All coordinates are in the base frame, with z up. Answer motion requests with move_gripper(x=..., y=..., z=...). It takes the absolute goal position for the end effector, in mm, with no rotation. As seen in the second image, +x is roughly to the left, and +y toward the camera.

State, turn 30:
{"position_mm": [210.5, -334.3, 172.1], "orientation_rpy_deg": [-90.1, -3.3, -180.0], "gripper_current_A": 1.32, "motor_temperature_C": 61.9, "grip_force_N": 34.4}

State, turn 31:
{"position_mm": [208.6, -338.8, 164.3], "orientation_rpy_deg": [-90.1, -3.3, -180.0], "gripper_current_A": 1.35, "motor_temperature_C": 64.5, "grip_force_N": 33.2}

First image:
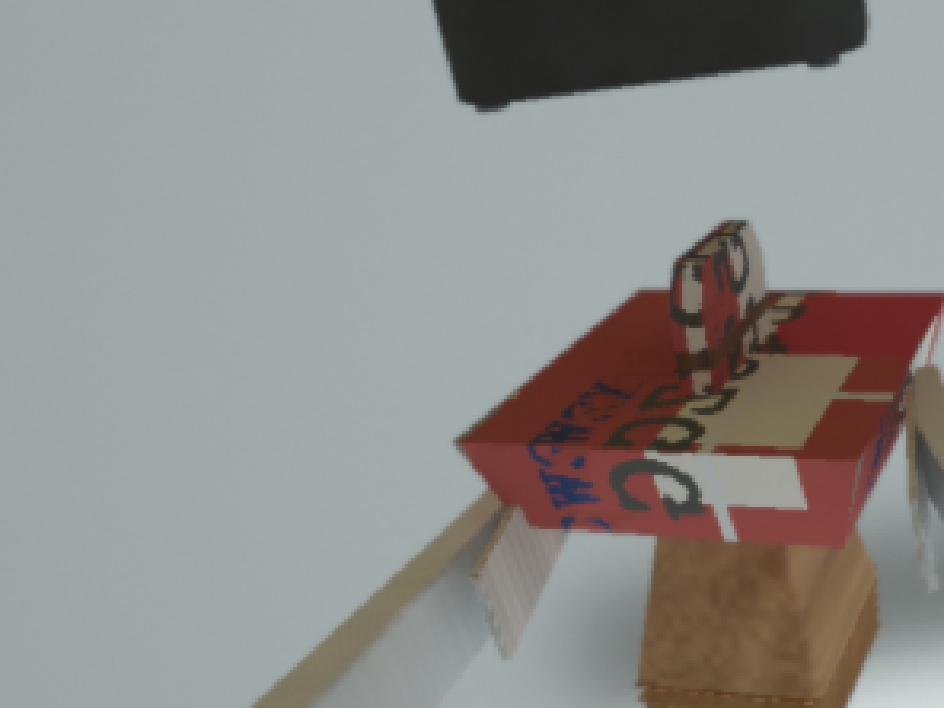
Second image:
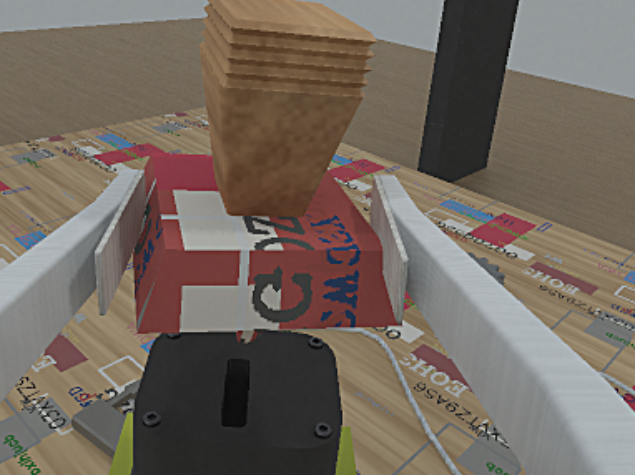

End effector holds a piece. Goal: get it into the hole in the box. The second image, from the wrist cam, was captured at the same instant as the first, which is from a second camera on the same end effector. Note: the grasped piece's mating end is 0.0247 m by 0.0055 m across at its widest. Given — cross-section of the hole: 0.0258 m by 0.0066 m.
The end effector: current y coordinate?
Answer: -338.8 mm

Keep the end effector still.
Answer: move_gripper(x=208.6, y=-338.8, z=164.3)

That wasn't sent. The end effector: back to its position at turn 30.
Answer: move_gripper(x=210.5, y=-334.3, z=172.1)

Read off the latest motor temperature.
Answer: 64.5 C
